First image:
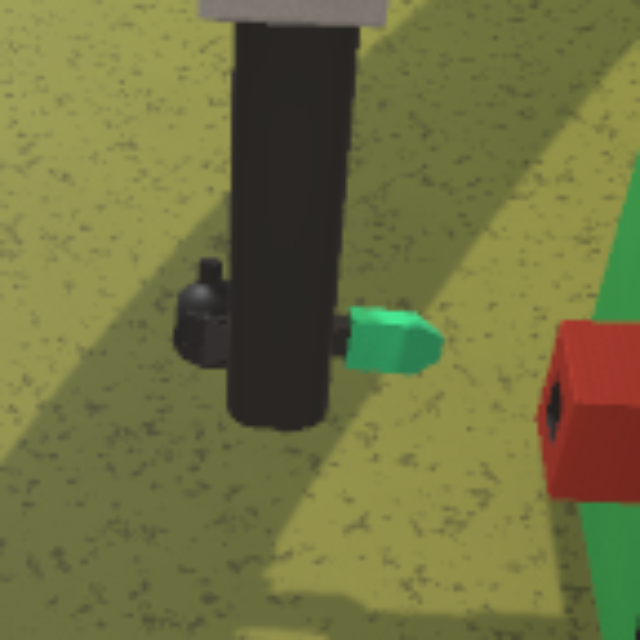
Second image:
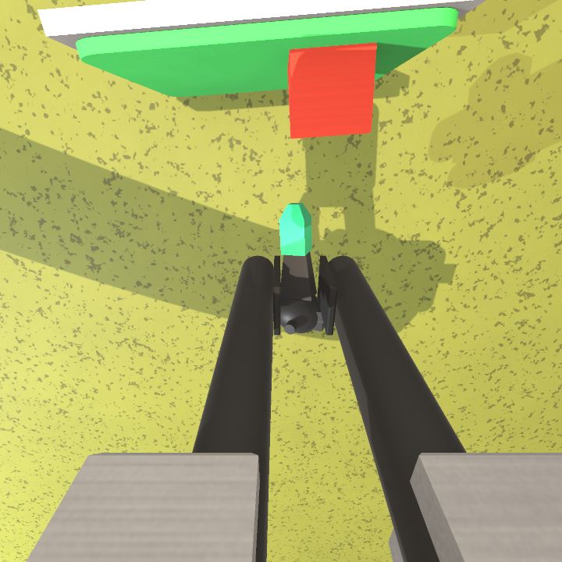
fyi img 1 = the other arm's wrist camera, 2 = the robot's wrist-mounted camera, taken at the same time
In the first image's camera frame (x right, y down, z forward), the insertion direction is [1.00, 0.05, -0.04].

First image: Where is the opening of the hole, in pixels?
x=554, y=410

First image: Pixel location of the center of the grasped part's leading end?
x=440, y=346

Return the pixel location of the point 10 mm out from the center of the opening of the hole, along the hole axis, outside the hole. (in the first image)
x=496, y=407

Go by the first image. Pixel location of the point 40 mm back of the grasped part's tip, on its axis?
x=215, y=323

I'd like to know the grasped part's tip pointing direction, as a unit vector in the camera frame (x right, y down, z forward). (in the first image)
[0.99, 0.10, 0.00]

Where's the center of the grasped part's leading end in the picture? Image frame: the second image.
x=295, y=203

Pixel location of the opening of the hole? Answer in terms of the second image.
x=326, y=136

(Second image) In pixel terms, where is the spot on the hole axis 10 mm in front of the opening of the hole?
x=326, y=170

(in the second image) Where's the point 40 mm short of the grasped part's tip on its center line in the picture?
x=298, y=310

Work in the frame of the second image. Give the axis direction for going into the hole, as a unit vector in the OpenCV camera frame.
[-0.06, -0.90, -0.44]

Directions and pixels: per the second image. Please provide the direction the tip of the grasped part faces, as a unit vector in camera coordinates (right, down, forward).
[-0.06, -0.92, -0.38]

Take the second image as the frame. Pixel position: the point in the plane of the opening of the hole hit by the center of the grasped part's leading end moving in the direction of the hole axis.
x=292, y=138

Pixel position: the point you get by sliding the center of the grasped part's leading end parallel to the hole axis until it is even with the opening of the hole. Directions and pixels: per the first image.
x=552, y=351

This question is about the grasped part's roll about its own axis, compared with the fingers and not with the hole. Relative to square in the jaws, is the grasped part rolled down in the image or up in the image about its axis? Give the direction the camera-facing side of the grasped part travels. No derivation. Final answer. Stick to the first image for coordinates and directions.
up

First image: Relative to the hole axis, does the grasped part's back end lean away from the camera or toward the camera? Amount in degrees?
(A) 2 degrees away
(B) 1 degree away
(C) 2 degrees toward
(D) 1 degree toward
C

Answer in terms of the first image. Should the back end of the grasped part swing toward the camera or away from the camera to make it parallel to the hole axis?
away

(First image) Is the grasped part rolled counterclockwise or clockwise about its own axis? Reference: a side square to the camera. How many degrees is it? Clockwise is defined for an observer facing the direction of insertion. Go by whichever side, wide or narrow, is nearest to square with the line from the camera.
Hard to tell from this view: probably between 46 degrees clockwise and 4 degrees clockwise. A closer look or another angle would help.

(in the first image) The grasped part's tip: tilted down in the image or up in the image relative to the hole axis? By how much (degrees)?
down, 3 degrees

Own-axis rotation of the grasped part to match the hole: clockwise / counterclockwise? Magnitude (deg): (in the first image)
clockwise, 21 degrees

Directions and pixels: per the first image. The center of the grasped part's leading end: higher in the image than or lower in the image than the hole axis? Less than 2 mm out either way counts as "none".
higher

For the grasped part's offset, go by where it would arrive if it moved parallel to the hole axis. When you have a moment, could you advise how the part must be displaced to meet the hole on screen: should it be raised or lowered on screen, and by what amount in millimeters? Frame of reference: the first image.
Lowered, 10.0 mm

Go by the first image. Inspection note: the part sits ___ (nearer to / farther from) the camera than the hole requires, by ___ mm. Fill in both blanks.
Farther from, 5.9 mm

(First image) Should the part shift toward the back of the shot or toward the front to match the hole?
Toward the front
